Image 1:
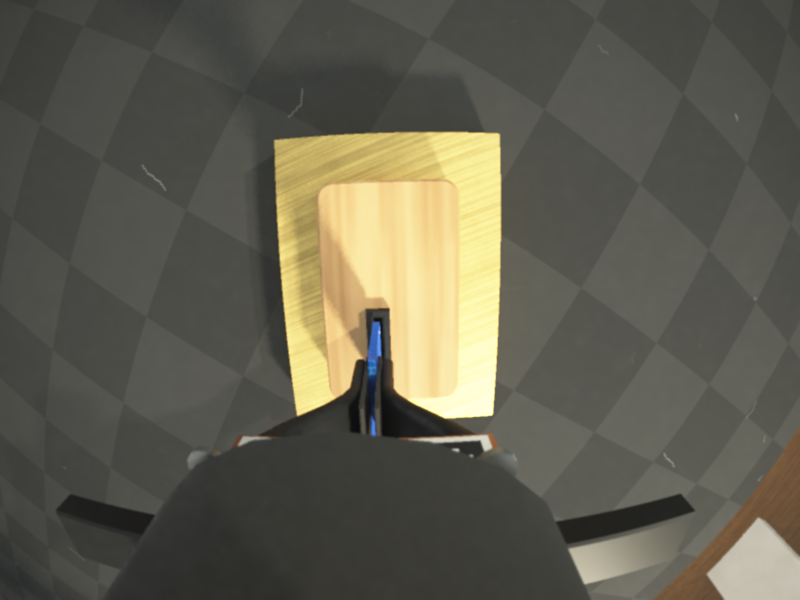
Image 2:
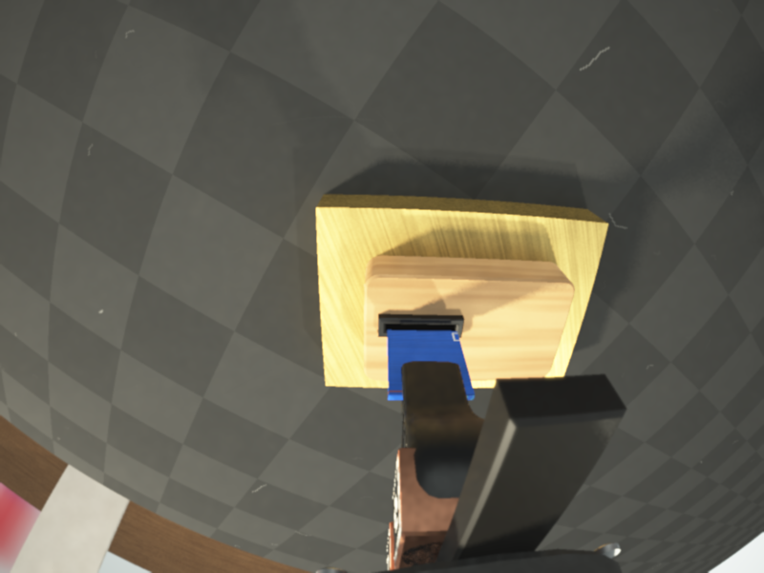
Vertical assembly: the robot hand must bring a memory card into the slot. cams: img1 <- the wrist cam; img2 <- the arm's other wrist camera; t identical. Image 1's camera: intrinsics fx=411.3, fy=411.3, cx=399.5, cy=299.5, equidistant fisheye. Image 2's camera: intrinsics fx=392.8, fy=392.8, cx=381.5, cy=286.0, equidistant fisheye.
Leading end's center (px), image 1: [377, 356]
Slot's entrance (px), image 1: [379, 353]
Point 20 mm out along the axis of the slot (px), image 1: [377, 378]
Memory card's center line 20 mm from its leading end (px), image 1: [375, 382]
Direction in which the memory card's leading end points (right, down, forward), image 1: [-0.02, -0.24, 0.97]
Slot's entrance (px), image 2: [421, 329]
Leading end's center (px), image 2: [422, 332]
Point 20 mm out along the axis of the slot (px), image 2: [426, 365]
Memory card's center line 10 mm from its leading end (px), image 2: [425, 350]
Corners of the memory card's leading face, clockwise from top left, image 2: [387, 329], [457, 330], [456, 335], [387, 334]
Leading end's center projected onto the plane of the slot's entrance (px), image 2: [421, 328]
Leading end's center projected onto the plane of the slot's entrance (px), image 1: [378, 353]
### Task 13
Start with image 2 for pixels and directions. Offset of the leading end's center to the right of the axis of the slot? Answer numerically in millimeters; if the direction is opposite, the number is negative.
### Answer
+0.2
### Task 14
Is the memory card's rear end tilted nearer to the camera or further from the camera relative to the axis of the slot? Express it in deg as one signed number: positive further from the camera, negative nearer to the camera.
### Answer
0
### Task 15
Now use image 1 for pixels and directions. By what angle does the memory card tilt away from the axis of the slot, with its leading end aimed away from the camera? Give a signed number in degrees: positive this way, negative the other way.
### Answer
0
